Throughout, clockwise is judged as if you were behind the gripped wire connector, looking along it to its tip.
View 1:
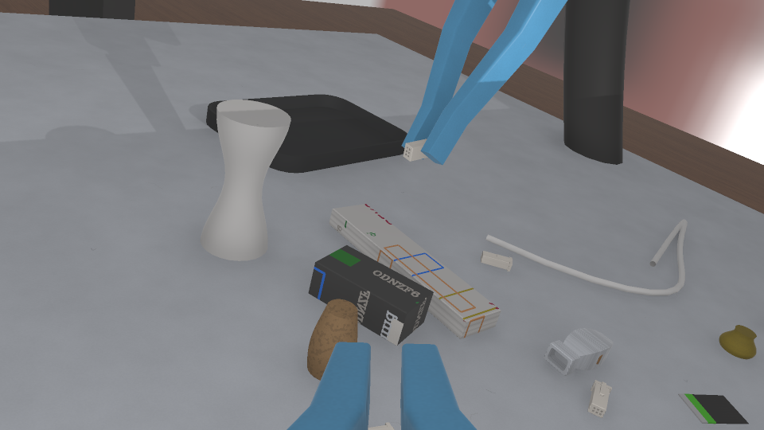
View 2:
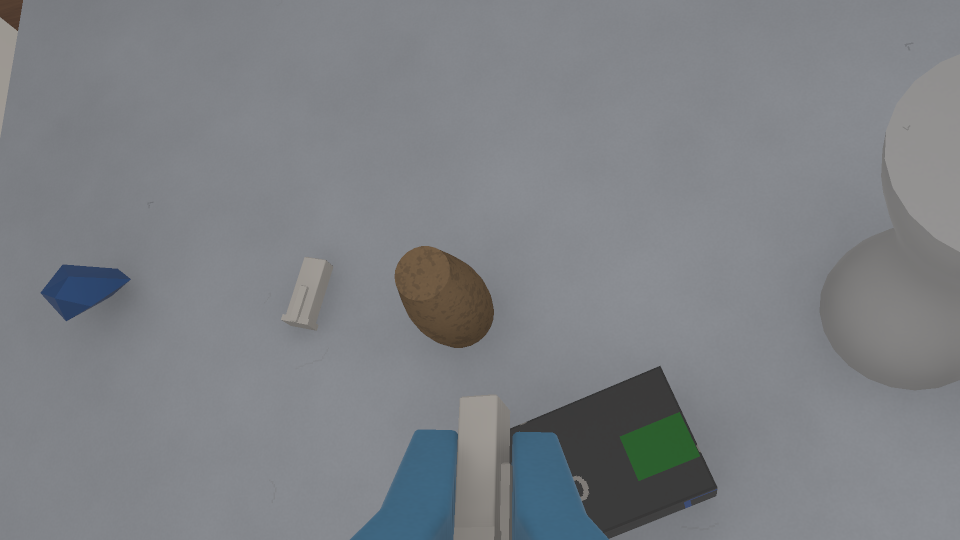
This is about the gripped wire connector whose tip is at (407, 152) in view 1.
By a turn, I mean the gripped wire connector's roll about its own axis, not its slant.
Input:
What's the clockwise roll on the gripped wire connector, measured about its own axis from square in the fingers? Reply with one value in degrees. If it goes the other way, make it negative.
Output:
-17
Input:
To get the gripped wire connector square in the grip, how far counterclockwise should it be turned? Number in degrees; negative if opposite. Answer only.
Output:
-17
